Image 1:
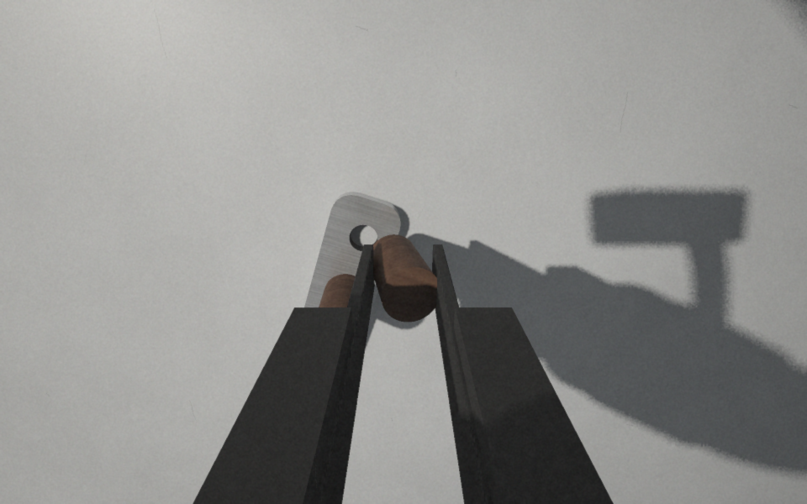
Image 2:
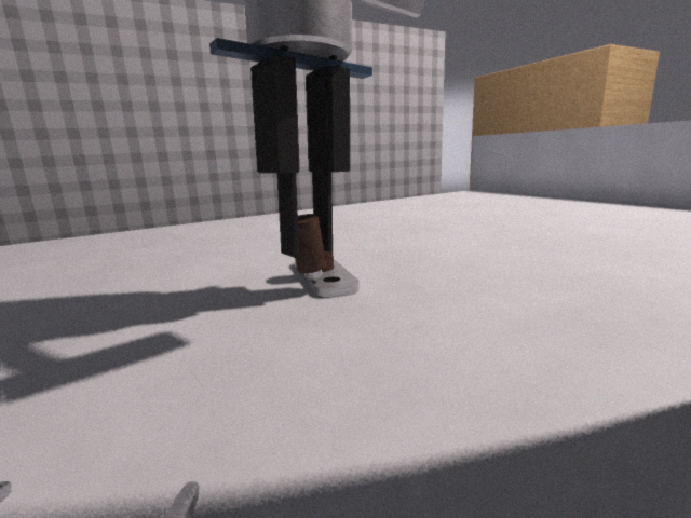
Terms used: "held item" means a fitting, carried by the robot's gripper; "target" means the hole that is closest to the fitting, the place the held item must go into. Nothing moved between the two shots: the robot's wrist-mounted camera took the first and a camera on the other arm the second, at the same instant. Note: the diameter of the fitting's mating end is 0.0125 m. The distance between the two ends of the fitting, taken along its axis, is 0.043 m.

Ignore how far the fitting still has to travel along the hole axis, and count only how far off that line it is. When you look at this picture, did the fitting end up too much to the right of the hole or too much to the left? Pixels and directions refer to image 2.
left
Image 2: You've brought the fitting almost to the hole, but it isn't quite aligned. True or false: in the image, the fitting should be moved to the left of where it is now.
False
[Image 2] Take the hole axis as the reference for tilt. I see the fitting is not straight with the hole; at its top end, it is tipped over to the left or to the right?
It is tipped to the left.
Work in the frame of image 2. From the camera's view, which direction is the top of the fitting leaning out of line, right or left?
Left
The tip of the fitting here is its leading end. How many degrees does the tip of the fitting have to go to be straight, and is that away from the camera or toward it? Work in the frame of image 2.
7°, toward the camera
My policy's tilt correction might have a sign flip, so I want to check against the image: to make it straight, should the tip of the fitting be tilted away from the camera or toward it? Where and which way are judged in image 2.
The tip should be tilted toward the camera.
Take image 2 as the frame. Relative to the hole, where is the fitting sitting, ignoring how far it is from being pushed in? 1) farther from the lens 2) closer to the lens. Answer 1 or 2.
2
